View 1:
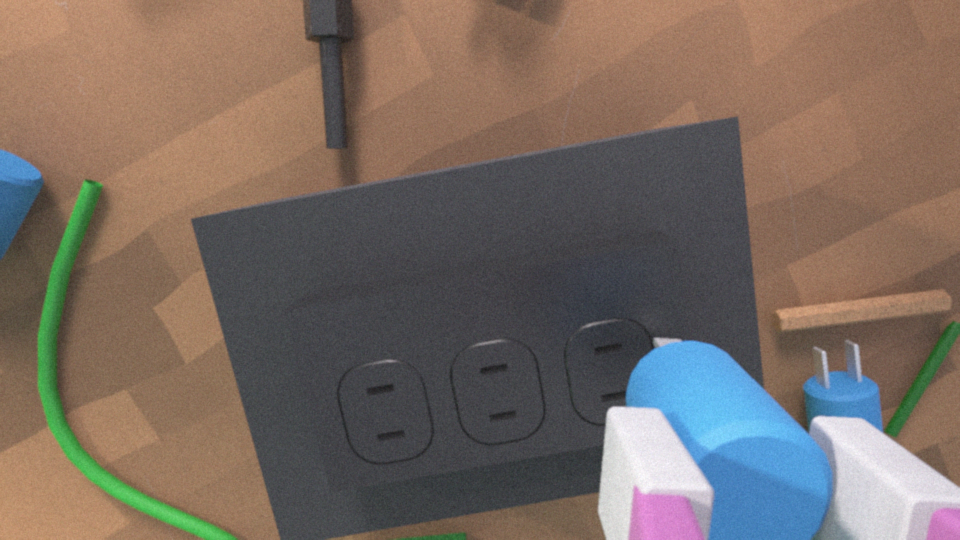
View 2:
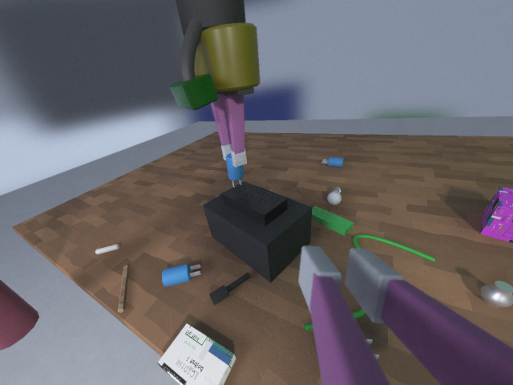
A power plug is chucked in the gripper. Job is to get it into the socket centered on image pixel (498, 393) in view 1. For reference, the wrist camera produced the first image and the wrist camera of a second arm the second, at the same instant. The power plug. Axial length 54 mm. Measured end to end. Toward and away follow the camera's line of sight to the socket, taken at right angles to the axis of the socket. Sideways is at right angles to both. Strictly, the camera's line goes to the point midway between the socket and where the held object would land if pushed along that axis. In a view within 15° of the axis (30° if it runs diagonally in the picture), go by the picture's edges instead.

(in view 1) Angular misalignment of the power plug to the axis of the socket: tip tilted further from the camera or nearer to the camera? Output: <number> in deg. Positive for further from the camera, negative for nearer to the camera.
0
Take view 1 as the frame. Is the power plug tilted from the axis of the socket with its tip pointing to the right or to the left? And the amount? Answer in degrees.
Right, 4°
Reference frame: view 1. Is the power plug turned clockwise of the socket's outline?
Yes.
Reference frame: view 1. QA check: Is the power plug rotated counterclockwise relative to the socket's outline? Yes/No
No
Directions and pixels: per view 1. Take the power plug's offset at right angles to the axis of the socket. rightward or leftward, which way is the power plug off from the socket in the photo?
rightward
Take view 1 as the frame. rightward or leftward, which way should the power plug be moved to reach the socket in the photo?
leftward
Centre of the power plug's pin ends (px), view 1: x=663, y=365
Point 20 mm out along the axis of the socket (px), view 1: x=501, y=429
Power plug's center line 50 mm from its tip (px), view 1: x=743, y=484
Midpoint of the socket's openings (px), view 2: x=255, y=194
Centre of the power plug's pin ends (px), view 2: x=237, y=185
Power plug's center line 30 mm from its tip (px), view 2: x=235, y=169
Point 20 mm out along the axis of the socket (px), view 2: x=253, y=183
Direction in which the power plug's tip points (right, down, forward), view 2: [0.07, 0.83, 0.56]
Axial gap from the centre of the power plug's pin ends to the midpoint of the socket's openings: 3.4 mm
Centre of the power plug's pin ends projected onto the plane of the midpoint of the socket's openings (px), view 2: x=237, y=187
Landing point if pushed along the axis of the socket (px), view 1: x=659, y=360
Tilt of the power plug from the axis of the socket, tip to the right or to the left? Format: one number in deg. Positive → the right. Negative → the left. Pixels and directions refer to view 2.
-3
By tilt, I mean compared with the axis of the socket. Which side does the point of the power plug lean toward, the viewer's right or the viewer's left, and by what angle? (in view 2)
The viewer's left, 3°
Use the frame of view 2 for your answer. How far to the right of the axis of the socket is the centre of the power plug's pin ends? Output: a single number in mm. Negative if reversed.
-26.3
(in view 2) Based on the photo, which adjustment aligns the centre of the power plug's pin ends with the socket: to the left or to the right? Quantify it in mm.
Right, 26.3 mm
